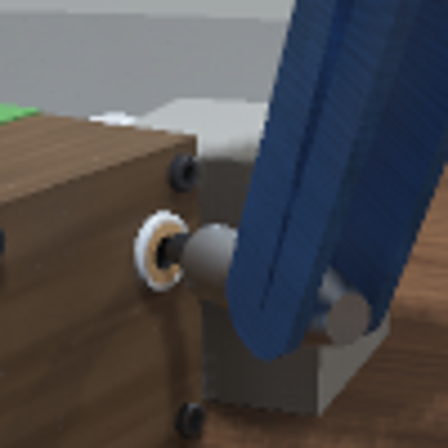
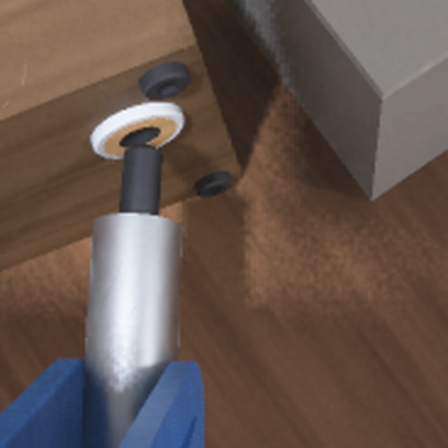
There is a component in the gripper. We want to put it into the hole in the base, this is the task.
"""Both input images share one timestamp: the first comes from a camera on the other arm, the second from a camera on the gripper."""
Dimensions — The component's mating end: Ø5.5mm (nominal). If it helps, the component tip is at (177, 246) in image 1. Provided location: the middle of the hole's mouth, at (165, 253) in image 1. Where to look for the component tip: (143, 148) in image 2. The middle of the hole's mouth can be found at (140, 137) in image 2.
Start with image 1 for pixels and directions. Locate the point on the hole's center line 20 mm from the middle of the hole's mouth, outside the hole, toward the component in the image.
(263, 273)
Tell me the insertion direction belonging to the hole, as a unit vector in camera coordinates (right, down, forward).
[-0.82, -0.22, 0.54]
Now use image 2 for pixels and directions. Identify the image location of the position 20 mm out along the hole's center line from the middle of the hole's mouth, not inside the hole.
(185, 268)
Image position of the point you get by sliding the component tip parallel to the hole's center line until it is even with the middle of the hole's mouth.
(138, 133)
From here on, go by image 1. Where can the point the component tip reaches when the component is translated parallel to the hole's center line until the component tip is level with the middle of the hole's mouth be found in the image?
(166, 244)
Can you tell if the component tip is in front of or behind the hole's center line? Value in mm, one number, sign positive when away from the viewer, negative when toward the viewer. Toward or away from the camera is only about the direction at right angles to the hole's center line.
-0.5
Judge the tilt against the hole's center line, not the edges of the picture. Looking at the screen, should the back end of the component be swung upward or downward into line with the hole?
upward
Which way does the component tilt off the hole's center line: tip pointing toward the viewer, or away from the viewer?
Away
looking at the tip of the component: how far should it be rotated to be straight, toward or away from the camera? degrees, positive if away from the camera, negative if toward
-21°
